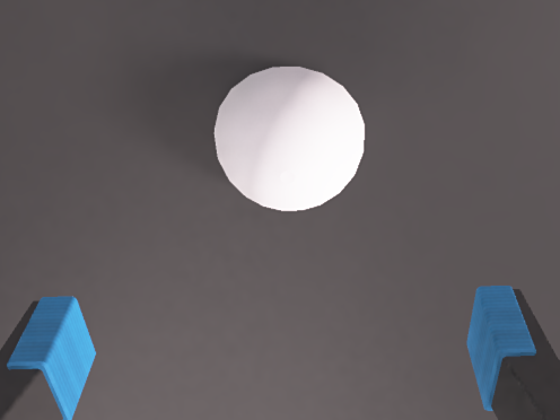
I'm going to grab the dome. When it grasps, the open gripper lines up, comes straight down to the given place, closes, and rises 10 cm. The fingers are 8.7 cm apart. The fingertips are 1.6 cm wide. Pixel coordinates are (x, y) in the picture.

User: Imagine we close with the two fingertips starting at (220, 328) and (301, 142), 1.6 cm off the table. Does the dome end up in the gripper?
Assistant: No.
